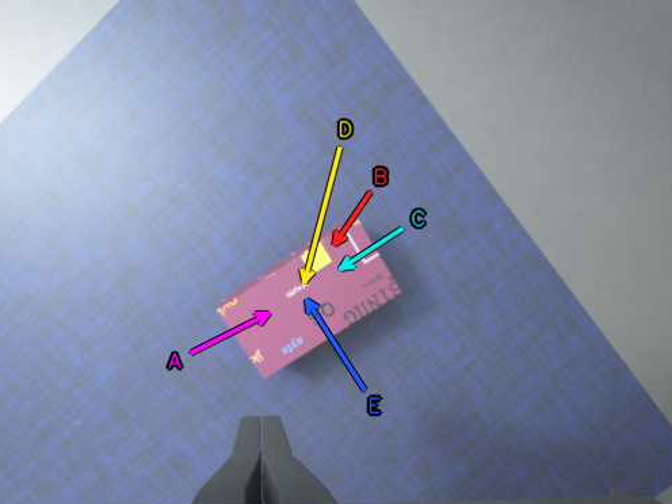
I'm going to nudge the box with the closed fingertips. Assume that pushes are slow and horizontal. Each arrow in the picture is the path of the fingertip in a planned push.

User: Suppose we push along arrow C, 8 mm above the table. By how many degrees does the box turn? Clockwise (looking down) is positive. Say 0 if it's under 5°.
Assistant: 0

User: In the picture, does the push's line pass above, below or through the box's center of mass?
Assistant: Through it

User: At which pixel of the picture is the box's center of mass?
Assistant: [304, 296]

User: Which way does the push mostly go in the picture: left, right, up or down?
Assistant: left

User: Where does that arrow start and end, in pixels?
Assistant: From [401, 229] to [341, 268]
